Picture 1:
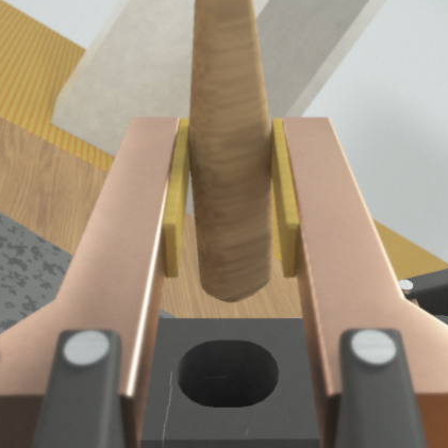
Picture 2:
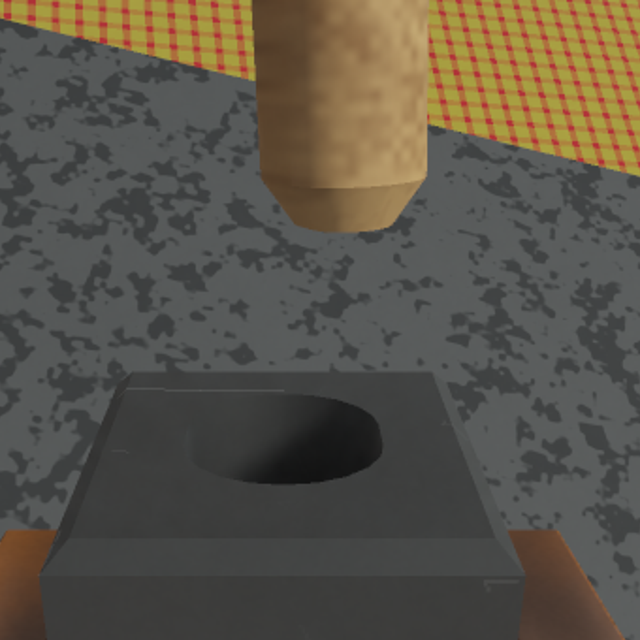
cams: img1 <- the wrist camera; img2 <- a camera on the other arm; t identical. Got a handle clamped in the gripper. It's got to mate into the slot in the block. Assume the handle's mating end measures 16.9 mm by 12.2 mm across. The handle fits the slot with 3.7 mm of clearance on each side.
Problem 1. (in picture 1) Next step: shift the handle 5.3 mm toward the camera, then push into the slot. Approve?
Not yet. Swing the handle's tail end 2 degrees right and 3 degrees away from the camera, pivoting on its leading end. Turn it 26 degrees clockwise, as seen from its tail end. Then make that move, and slide it straight in.
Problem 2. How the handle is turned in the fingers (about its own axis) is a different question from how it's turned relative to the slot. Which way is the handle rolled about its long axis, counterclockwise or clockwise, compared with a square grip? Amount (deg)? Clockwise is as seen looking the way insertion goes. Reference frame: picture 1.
counterclockwise, 26 degrees
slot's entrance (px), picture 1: (227,371)
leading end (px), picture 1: (237,288)
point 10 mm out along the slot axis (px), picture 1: (227,341)
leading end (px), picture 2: (342,223)
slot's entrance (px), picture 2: (283,434)
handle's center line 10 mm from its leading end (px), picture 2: (339,101)
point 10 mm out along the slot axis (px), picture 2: (283,337)
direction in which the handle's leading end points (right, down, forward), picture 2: [0.05, 0.89, 0.44]
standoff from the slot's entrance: 21.0 mm
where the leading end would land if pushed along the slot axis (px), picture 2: (336,442)
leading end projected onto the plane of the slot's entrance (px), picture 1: (236,354)
